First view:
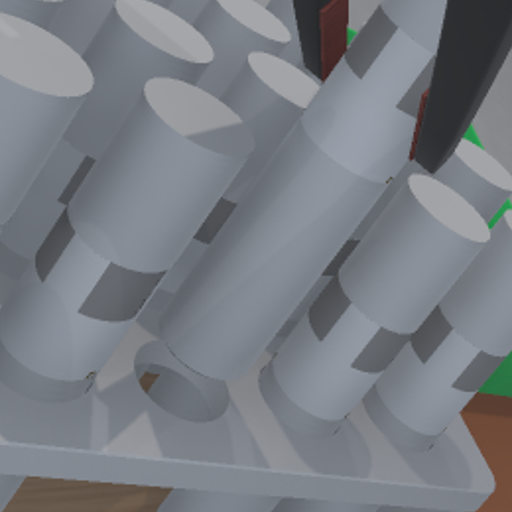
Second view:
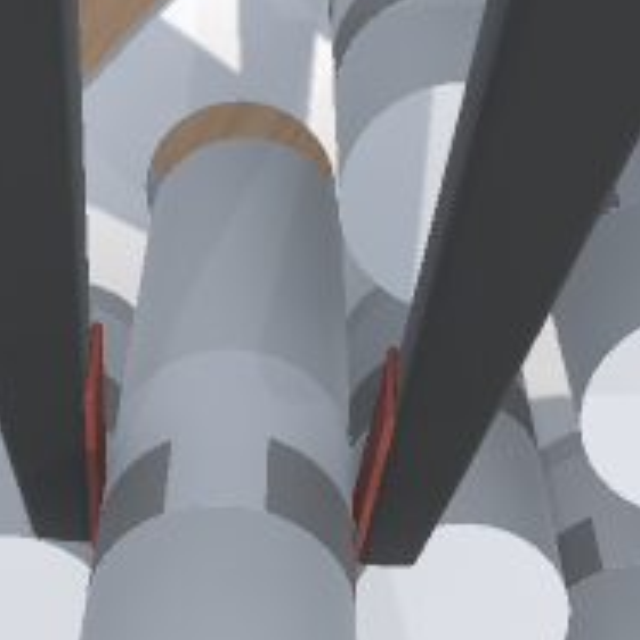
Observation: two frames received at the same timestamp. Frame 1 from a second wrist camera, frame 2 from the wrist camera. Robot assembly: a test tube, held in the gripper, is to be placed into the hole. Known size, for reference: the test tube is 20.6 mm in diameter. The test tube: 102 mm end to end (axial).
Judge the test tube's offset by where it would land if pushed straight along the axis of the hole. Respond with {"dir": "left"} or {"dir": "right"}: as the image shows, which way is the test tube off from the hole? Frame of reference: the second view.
{"dir": "right"}
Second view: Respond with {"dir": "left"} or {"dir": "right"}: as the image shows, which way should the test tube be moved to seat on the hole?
{"dir": "left"}
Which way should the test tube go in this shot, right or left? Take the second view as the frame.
It should go left.
